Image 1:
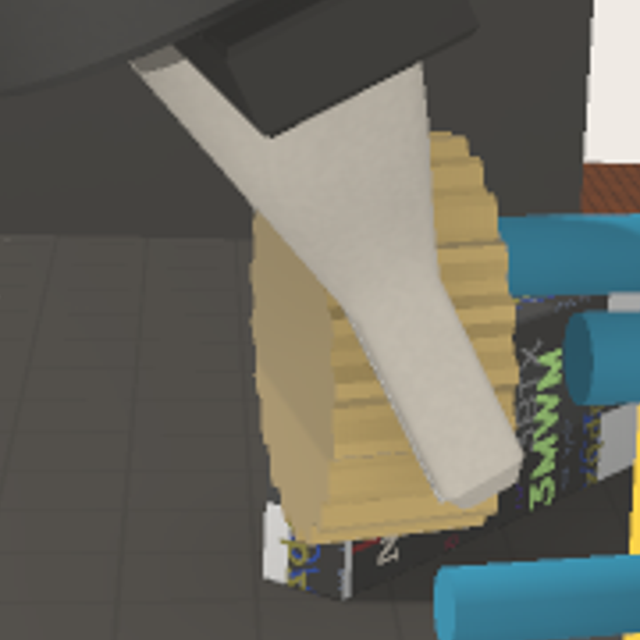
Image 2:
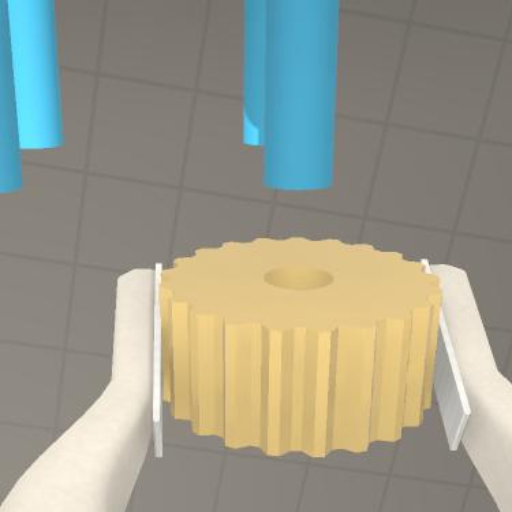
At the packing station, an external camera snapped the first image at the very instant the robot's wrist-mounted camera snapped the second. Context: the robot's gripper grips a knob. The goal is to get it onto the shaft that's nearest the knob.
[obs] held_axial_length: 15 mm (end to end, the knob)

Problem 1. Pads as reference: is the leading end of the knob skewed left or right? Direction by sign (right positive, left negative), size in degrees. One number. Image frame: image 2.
0
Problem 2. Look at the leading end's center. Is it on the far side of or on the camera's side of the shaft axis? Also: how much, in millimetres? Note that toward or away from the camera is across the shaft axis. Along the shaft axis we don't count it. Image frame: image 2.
3.1 mm to the camera's side
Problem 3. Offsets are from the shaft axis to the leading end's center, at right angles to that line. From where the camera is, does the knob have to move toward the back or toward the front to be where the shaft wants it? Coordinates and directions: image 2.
back
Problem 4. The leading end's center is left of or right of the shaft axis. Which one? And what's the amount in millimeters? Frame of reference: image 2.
0.4 mm right
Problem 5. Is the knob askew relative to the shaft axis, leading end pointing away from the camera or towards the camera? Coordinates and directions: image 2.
Towards
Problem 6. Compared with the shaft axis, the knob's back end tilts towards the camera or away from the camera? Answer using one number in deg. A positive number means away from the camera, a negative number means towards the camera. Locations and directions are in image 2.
3
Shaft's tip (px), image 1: x=578, y=358
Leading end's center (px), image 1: x=461, y=327
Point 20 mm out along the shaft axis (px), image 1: x=350, y=367
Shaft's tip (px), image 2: x=297, y=183
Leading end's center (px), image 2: x=298, y=277
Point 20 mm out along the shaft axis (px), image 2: x=293, y=342
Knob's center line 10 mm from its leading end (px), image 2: x=296, y=354
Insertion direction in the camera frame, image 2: [-0.01, -0.94, -0.34]
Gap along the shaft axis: 10.6 mm
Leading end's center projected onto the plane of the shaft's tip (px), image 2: x=300, y=188
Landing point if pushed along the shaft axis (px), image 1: x=580, y=323
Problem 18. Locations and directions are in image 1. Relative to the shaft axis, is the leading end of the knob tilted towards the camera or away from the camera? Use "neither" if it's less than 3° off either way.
neither
